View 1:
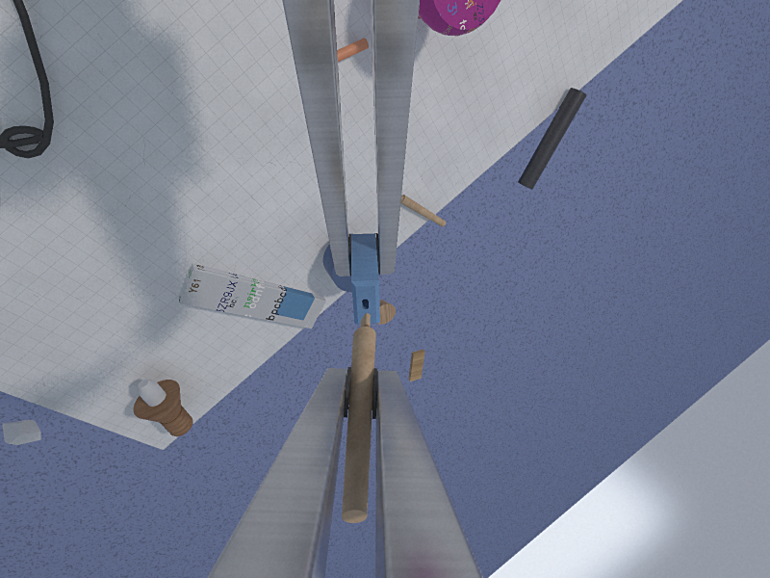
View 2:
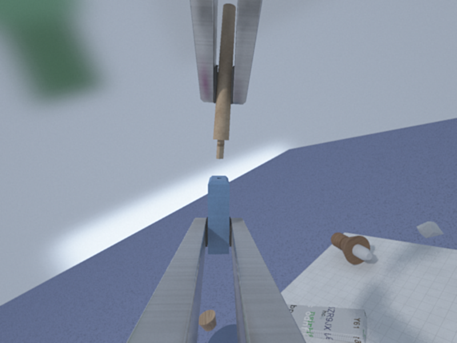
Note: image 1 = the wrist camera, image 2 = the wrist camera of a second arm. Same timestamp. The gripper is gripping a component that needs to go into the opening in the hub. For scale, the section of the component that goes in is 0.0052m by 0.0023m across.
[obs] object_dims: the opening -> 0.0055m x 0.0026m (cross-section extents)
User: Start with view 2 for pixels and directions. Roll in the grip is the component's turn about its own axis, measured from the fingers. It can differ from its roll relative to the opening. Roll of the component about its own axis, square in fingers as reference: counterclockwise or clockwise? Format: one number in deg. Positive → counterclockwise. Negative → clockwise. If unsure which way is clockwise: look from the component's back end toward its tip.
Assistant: -24

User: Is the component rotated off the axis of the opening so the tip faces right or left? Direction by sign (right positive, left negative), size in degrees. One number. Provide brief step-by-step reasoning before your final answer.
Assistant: Tip at (219, 158)
50 mm back along its center line: (226, 59)
If it were straight, that would be at (220, 59)
The difference has a component of 6.0 px right
At about 1.99 px/mm, that's 6.0 / 1.99 = 3.0 mm
Its back end leans asin(3.0 / 50) = 3° that way, so its tip points left
Answer: -3

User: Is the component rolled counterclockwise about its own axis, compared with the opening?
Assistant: No

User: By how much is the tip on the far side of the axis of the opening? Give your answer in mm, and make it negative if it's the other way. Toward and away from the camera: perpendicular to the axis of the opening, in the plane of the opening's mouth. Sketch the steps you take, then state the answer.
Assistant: View 2: tip at (219, 158), opening at (219, 178)
View 1: tip at (365, 317), opening at (365, 304)
Let g be the gap along the axis, d the offset away from view 2's camera, and s the offset to the right in view 2
s ≈ 0.1 mm
In view 2 it looks 10.2 mm out along the axis: 0.99 g + 0.15 d = 10.2
In view 1 it looks 5.2 mm out along the axis: 0.63 g + 0.77 d + 0.01 s = 5.2
Solving: g = 10.6 mm, d = -1.9 mm
Answer: -1.9
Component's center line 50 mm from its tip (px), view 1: (359, 430)
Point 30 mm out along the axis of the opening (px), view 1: (367, 358)
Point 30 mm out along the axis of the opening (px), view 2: (219, 121)
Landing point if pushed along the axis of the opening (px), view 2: (219, 178)
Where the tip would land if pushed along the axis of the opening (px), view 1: (364, 300)
